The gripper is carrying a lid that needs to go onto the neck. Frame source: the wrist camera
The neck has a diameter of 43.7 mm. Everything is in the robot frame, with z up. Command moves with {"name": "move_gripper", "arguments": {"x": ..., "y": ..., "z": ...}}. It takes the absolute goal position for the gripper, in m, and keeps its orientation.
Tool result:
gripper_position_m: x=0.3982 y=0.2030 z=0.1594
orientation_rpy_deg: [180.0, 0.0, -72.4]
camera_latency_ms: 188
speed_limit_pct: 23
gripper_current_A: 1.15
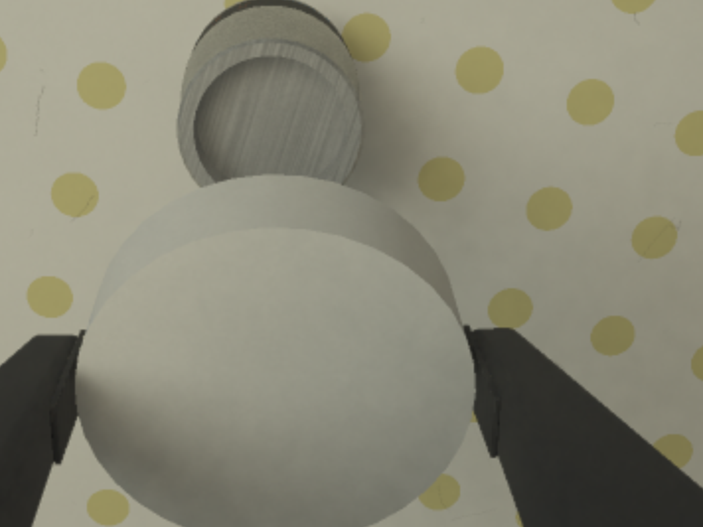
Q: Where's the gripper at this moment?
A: x=0.3982 y=0.2030 z=0.1594
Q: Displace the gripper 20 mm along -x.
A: {"name": "move_gripper", "arguments": {"x": 0.3782, "y": 0.2030, "z": 0.1594}}
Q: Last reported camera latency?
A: 188 ms
